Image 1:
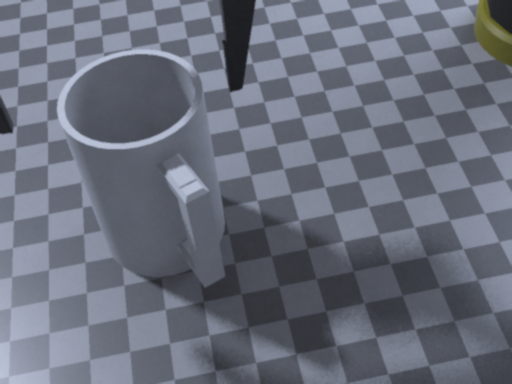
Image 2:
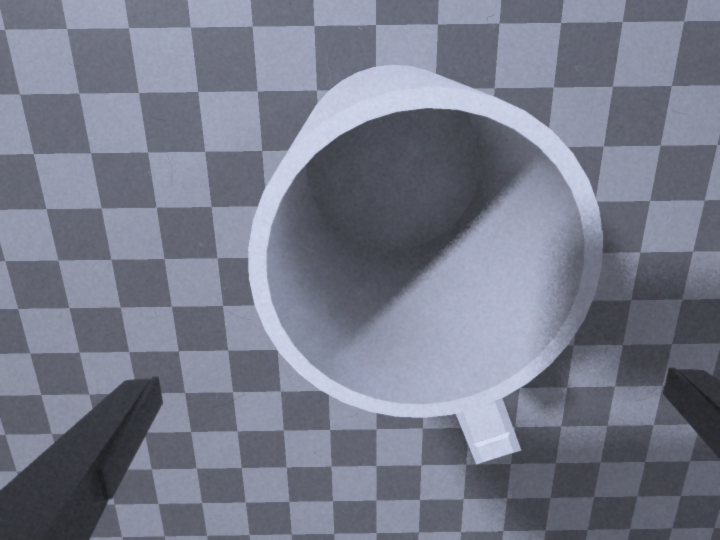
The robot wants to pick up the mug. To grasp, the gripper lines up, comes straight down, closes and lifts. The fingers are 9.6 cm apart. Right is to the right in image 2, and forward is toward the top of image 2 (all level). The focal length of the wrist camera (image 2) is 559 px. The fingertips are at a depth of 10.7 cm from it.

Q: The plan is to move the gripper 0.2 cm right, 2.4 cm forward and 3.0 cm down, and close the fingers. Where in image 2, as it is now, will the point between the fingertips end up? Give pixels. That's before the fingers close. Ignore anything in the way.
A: (413, 215)

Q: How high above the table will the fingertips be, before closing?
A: 8.0 cm

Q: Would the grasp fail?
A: No.
